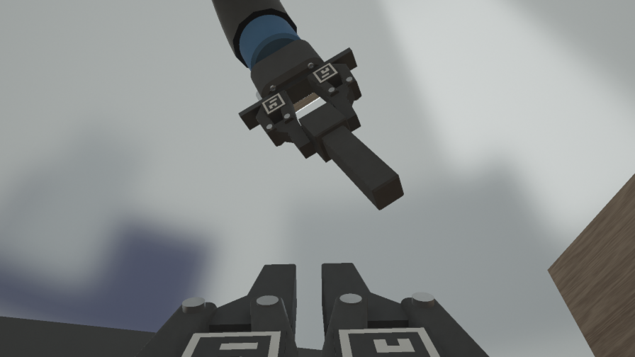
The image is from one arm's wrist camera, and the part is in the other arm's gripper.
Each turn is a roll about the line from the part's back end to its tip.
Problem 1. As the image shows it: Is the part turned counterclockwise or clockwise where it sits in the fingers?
clockwise

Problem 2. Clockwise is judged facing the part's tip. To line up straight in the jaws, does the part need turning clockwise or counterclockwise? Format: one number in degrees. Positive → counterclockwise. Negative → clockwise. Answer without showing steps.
+4.2
